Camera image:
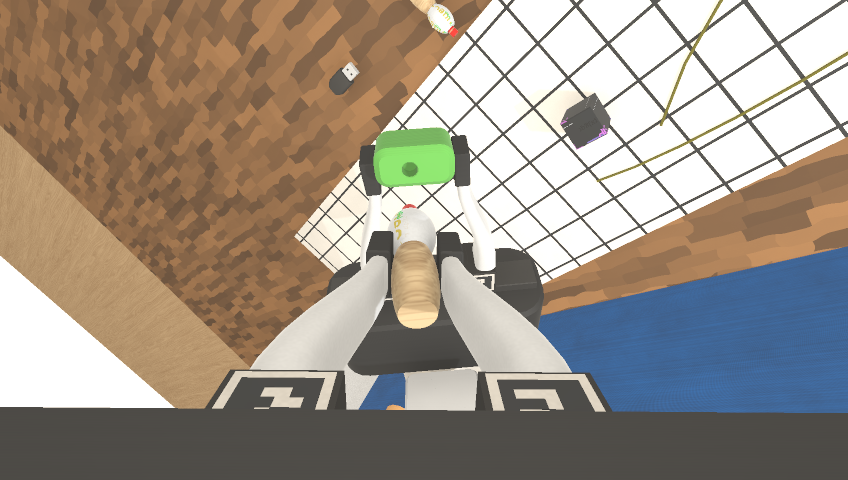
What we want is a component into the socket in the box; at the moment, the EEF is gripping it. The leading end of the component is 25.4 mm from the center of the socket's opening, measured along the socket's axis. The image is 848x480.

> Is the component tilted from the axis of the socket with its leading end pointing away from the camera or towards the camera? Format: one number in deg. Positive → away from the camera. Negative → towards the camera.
-1.1
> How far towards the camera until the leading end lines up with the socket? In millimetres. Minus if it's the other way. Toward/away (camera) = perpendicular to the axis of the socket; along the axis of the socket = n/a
4.6
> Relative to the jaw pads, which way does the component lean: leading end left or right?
Left
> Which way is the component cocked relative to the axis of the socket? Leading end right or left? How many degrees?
Left, 2.0°
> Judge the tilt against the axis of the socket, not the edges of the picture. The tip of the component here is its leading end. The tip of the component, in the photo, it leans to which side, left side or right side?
left
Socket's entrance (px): [409, 169]
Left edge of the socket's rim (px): [401, 170]
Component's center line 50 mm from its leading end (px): [417, 304]
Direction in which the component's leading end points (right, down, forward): [-0.07, -0.58, 0.81]
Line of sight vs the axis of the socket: 25.3°
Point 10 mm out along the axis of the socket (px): [409, 180]
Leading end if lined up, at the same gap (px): [410, 199]
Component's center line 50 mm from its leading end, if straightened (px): [410, 302]
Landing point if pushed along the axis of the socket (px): [409, 179]
